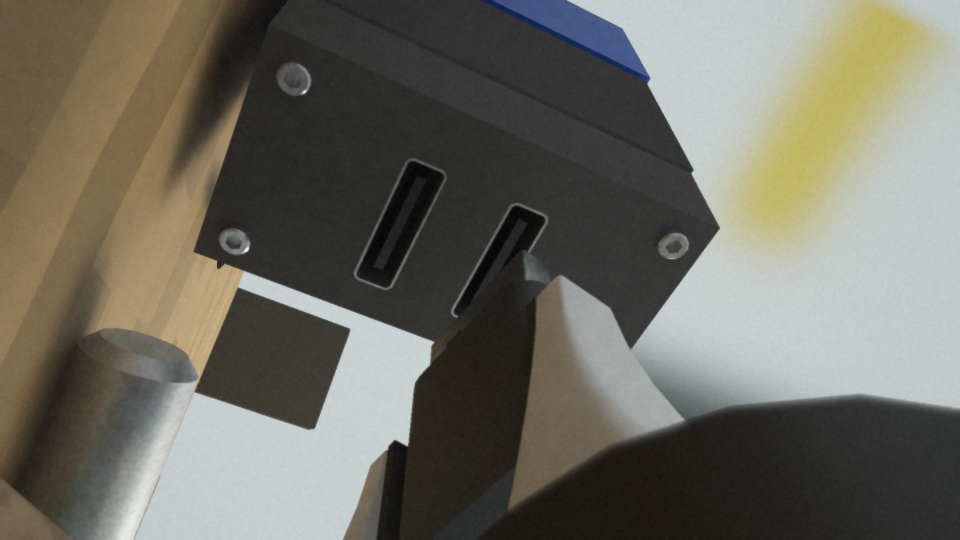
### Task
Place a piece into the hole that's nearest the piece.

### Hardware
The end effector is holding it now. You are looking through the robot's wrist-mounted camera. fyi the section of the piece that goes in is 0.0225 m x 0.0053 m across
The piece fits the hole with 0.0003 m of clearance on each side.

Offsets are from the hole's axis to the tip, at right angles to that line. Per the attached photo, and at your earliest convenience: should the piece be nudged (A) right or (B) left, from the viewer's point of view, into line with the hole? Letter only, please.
A

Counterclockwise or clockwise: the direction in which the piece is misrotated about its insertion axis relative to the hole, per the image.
clockwise

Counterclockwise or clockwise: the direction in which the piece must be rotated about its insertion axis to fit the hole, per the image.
counterclockwise

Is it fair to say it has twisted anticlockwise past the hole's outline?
No
